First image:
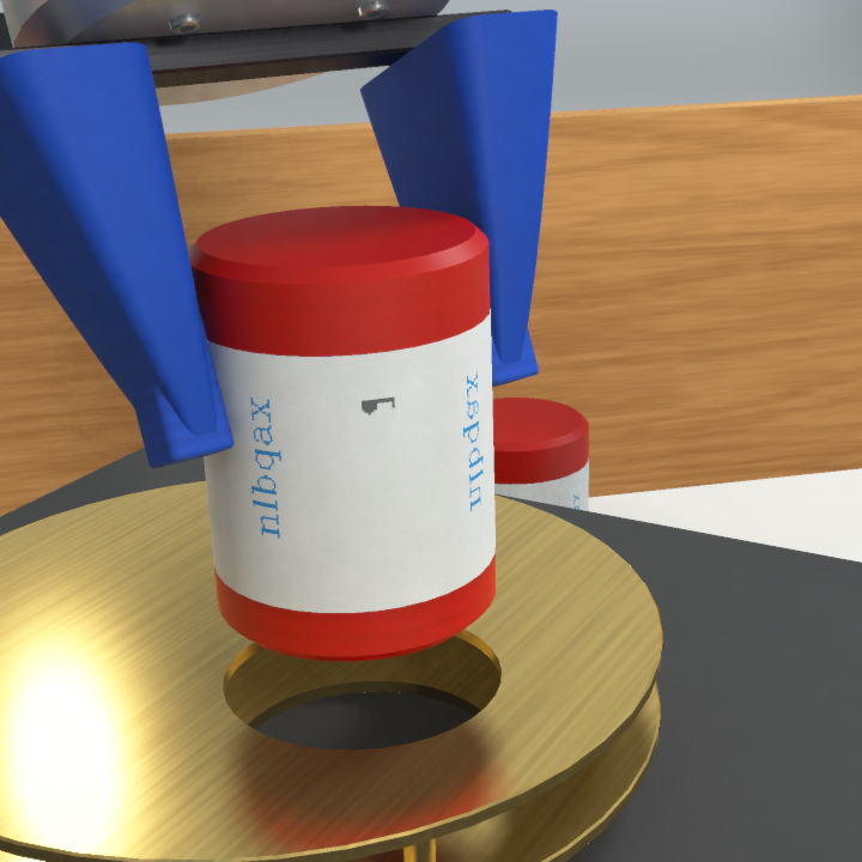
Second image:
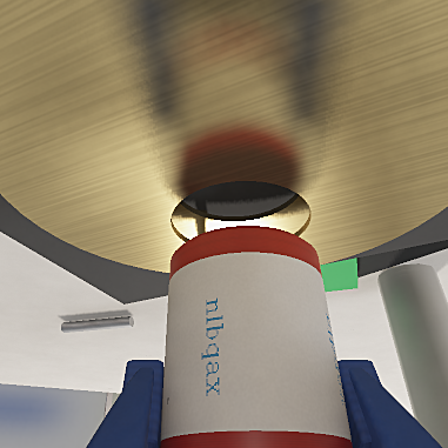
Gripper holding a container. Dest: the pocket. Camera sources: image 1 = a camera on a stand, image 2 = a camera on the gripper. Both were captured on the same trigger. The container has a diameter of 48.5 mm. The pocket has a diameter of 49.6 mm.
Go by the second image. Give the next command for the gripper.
It's lined up and straight, so slide it straight in.
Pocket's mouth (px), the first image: (362, 674)
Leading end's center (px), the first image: (358, 599)
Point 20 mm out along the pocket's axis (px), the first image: (357, 572)
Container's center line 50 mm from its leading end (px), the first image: (342, 324)
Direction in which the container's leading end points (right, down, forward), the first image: [0.04, 0.94, 0.34]
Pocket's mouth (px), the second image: (240, 222)
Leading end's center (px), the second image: (243, 259)
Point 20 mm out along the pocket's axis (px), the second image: (243, 275)
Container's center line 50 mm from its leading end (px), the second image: (253, 435)
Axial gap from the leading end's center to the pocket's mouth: 14.7 mm
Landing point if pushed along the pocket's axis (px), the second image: (240, 221)
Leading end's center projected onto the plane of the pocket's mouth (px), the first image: (361, 673)
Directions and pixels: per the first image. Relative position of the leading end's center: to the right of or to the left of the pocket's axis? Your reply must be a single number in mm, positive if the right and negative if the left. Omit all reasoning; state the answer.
-0.2
